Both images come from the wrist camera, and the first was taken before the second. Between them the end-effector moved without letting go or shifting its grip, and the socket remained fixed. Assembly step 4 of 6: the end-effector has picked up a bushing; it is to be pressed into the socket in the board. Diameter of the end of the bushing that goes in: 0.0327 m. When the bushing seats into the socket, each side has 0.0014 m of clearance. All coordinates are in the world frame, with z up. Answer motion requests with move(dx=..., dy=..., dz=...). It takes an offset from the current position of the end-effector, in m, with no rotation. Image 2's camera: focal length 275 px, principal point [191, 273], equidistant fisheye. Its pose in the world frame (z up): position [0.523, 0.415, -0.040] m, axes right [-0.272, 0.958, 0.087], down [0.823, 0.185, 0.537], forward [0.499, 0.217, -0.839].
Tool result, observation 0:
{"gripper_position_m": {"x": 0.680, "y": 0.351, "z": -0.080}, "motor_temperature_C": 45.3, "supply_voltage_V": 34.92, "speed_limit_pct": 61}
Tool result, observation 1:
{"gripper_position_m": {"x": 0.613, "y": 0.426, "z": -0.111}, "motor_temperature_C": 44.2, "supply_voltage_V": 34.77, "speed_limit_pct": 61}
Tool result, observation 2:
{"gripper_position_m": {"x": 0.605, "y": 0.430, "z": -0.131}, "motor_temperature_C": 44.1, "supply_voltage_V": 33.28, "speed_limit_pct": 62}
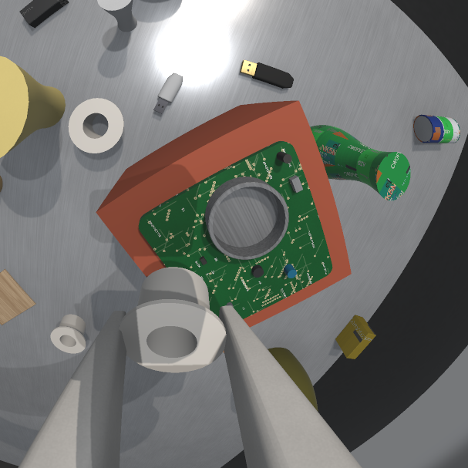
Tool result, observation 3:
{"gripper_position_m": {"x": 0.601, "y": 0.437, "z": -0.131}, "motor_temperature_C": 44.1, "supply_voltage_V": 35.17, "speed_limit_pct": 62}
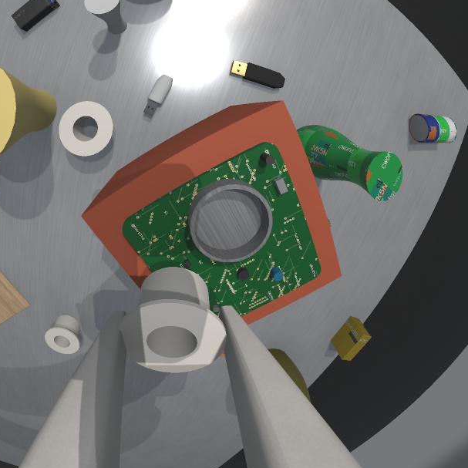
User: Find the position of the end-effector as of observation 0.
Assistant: {"x": 0.680, "y": 0.351, "z": -0.080}
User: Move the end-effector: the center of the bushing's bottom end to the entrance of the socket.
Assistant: move(dx=-0.038, dy=0.019, dz=-0.009)
